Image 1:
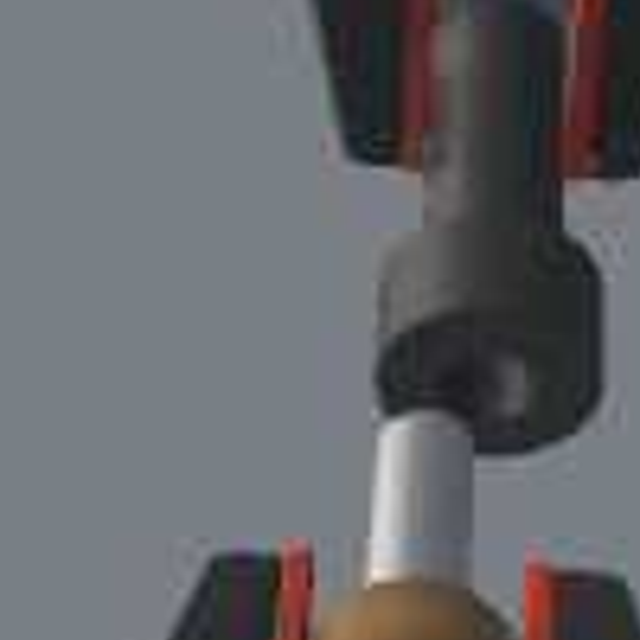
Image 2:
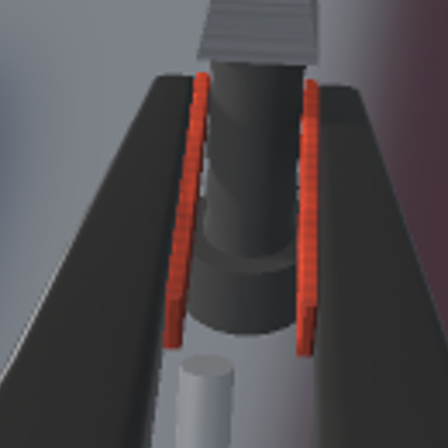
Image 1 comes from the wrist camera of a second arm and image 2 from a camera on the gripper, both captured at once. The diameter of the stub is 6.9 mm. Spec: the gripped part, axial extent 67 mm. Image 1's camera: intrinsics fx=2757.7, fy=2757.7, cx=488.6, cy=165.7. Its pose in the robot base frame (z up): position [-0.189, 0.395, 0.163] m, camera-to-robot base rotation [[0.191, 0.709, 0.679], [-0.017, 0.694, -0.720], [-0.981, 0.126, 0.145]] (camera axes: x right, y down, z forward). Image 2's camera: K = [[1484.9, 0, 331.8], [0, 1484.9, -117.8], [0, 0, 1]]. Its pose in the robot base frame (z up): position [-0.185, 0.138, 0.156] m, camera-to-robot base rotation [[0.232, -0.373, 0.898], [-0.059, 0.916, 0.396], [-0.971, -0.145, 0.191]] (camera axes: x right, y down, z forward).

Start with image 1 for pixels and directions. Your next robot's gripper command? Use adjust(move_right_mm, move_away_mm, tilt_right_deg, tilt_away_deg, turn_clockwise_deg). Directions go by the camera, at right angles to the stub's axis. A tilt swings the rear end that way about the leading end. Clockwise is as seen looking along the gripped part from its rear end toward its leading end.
adjust(-4.3, -0.2, 0, 20, 0)
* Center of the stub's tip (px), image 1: (425, 452)
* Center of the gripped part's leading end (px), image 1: (488, 387)
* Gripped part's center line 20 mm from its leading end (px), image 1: (494, 193)
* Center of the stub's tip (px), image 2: (207, 365)
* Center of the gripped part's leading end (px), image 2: (246, 289)
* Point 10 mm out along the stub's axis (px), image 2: (211, 288)
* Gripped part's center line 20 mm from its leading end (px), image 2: (253, 158)
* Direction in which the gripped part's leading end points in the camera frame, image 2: [-0.07, 0.91, 0.42]
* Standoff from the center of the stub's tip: 10 mm
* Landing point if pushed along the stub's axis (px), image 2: (241, 366)
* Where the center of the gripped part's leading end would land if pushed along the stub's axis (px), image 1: (486, 457)
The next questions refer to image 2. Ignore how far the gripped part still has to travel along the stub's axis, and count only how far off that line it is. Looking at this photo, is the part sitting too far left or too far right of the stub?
It's sitting too far right.
